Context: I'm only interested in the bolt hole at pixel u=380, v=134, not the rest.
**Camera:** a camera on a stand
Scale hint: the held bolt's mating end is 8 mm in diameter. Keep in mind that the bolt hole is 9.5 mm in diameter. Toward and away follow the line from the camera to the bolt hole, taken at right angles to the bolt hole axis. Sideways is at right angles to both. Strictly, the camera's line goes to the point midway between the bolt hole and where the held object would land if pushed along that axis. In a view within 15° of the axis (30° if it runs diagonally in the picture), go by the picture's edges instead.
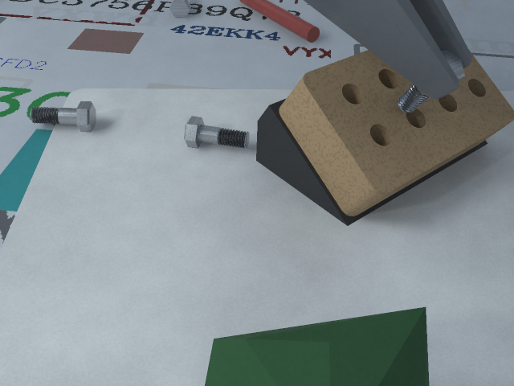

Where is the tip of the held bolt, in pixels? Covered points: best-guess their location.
(405, 105)

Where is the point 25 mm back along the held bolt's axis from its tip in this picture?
(444, 68)

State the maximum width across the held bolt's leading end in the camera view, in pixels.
19 px

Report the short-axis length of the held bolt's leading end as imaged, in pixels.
13 px

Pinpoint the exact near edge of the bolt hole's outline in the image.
(374, 140)

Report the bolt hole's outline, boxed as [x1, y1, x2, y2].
[370, 124, 391, 145]

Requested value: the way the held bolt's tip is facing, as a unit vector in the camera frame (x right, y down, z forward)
[-0.37, 0.41, 0.83]

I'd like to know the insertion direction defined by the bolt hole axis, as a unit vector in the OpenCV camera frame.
[-0.37, 0.41, 0.83]

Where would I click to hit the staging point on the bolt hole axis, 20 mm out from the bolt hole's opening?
(411, 107)

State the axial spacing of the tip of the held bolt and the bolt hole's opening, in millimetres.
1.3 mm

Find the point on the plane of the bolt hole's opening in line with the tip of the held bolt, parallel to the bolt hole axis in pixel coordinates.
(403, 106)

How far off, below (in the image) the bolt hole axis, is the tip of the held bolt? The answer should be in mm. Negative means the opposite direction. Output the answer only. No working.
-2.3

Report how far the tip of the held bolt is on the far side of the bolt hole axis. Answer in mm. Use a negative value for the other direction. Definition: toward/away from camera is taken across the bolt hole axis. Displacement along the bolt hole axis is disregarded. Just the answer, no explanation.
19.8

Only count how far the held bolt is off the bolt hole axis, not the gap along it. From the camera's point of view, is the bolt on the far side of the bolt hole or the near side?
The far side
